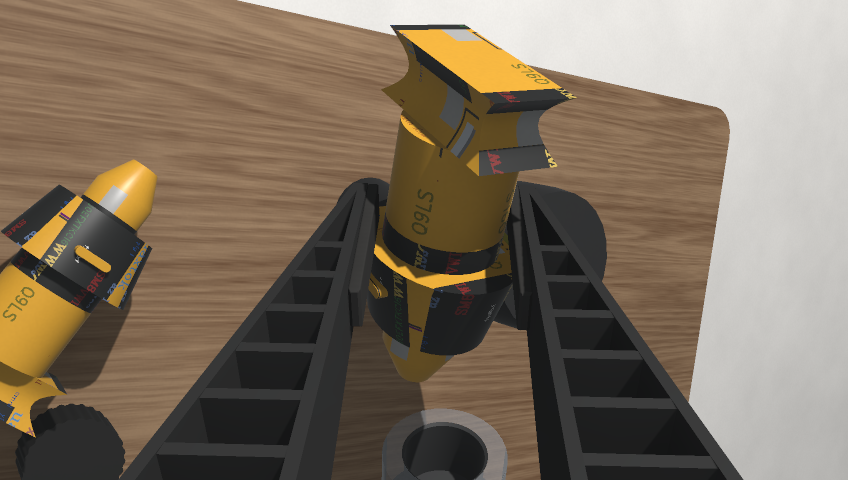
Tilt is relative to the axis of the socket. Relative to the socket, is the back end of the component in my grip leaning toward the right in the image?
Yes
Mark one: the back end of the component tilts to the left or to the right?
right
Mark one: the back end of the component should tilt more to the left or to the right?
left
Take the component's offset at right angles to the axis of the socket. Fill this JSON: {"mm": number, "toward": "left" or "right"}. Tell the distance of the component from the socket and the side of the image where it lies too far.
{"mm": 8, "toward": "left"}
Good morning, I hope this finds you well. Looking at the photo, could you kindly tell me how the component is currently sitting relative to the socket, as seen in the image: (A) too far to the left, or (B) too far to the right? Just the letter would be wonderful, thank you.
A
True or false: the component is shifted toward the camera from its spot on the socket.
False
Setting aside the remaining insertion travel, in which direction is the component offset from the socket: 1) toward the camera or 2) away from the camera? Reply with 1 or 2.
2
